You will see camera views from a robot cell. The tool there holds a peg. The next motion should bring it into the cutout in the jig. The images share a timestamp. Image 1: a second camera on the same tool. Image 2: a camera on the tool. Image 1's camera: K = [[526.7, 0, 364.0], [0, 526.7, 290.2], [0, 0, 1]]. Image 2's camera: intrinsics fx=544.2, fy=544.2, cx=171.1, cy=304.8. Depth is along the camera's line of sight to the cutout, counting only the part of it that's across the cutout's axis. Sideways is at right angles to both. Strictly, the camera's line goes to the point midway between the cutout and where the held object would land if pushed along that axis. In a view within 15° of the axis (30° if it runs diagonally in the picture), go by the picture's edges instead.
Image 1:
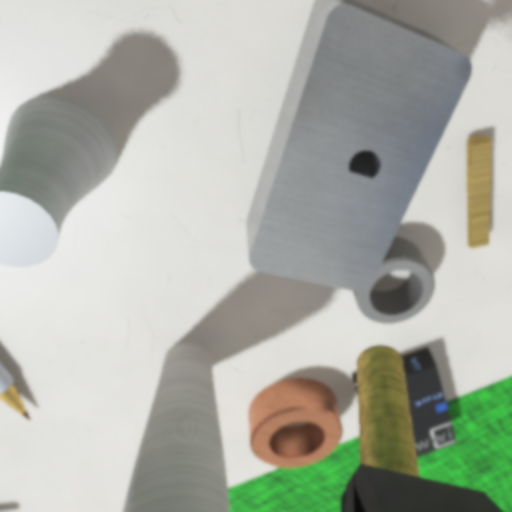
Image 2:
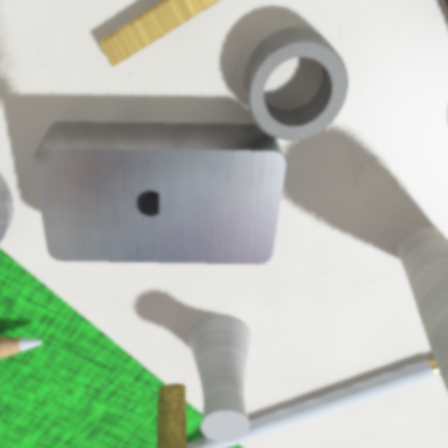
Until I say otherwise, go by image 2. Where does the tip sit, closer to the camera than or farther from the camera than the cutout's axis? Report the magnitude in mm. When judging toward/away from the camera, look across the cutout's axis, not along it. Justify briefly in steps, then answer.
Image 2: tip at (175, 392), cutout at (150, 203)
Image 1: tip at (379, 361), cutout at (364, 165)
Let g be the gap along the axis, d the offset away from image 2's camera, and s the offset to the right in image 2
s ≈ 9.9 mm
In image 2 it looks 39.7 mm out along the axis: 0.47 g + 0.88 d - 0.05 s = 39.7
In image 1 it looks 29.3 mm out along the axis: 0.44 g - 0.71 d + 0.54 s = 29.3
Solving: g = 68.8 mm, d = 8.9 mm
Answer: farther, 8.9 mm

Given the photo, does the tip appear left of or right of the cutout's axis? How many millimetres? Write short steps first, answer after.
Tip at (175, 392), cutout at (150, 203)
Gap along the axis ≈ 68.7 mm
Pushed straight in, it lands at (179, 231)
Its miss has a component of 31.6 px right
Scale that way ≈ 3.2 px/mm
Offset = 31.6 / 3.2 = 9.9 mm
Answer: right, 9.9 mm

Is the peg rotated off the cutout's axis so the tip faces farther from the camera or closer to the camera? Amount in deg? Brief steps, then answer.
If it were straight, the peg would be seen about 47° from end-on
It's seen about 58° from end-on
Its tail end leans 58 - 47 = 11° farther from the camera, so its tip points closer to the camera
Answer: closer, 11°
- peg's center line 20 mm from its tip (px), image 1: (388, 460)
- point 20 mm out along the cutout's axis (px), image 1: (382, 199)
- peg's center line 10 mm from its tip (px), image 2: (175, 433)
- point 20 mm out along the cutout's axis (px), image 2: (146, 237)
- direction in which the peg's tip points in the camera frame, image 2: [0.00, -0.75, 0.66]
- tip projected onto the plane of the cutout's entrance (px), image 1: (319, 186)
